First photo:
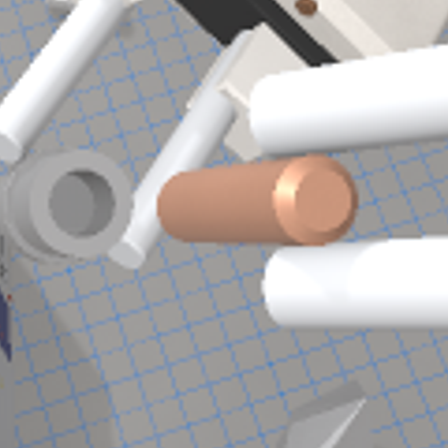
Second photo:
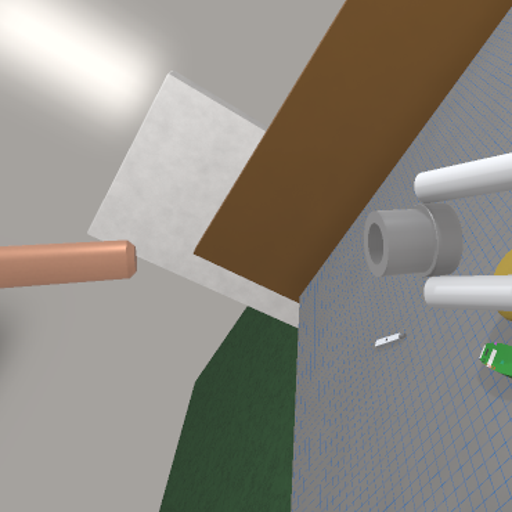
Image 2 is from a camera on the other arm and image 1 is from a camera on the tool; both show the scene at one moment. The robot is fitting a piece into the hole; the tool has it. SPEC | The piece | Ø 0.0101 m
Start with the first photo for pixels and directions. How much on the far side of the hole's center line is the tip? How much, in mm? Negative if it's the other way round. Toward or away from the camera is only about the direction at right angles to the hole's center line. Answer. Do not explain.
-3
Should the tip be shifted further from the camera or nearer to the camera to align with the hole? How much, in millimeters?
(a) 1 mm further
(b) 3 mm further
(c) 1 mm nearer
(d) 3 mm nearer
b
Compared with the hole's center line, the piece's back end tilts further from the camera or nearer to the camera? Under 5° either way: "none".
none
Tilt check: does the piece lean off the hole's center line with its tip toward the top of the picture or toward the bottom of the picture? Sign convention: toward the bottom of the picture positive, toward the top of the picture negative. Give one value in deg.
0
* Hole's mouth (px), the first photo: (82, 203)
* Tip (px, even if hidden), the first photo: (186, 206)
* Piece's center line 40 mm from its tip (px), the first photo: (299, 201)
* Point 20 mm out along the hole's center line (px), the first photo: (113, 200)
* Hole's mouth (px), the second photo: (375, 244)
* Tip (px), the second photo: (135, 258)
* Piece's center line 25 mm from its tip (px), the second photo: (21, 266)
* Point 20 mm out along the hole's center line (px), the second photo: (311, 248)
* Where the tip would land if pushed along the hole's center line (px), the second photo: (370, 242)
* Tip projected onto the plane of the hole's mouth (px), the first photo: (66, 215)
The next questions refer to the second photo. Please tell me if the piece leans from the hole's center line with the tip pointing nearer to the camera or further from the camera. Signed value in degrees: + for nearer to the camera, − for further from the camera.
1
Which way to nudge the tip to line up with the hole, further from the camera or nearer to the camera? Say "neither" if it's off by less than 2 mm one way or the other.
Nearer
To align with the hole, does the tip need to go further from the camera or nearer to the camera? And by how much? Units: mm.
Nearer, 4 mm
